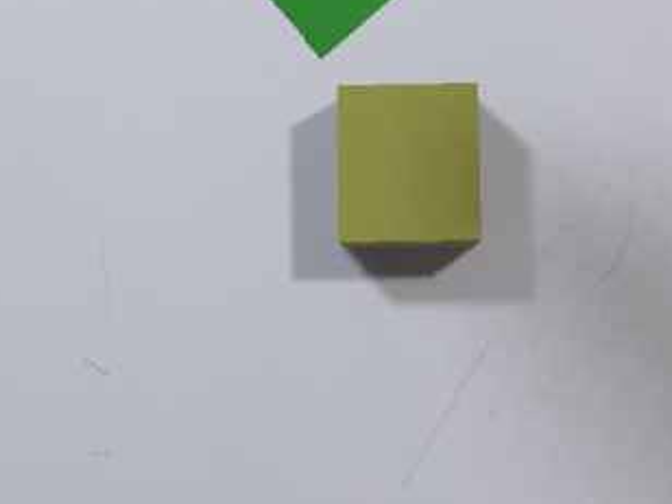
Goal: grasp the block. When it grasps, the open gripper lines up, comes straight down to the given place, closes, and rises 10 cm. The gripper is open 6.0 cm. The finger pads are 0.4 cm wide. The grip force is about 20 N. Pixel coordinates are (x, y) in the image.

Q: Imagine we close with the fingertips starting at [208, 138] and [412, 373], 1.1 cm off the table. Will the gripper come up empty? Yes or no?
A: Yes
